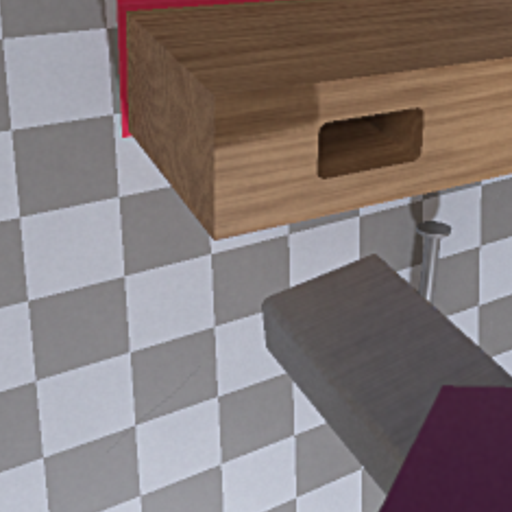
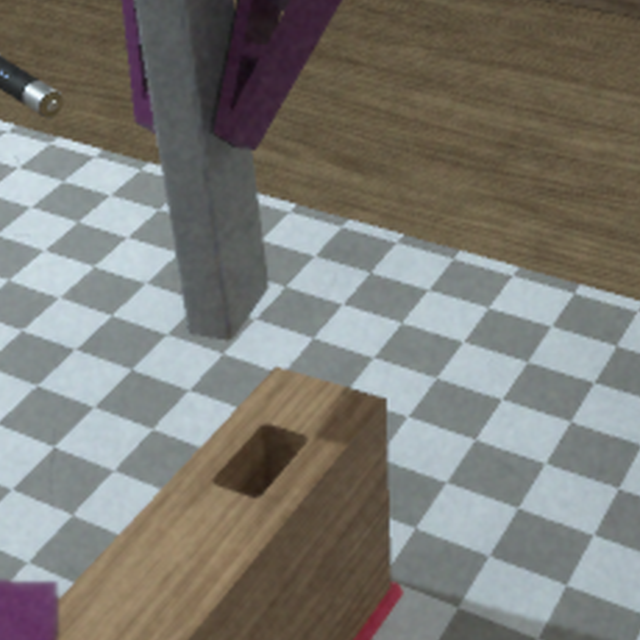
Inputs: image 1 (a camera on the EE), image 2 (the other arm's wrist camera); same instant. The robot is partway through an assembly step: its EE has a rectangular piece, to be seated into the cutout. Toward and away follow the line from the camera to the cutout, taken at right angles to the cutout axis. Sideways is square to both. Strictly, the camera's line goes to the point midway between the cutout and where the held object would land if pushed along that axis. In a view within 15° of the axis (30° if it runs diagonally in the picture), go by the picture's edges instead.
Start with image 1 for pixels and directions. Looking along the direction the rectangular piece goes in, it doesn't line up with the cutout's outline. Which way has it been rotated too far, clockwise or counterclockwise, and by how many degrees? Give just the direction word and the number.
counterclockwise 7
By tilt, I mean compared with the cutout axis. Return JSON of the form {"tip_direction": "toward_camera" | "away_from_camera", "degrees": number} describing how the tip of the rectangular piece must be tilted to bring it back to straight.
{"tip_direction": "away_from_camera", "degrees": 3}
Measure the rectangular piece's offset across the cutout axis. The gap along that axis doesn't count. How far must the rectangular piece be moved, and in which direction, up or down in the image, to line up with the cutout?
25.0 mm up
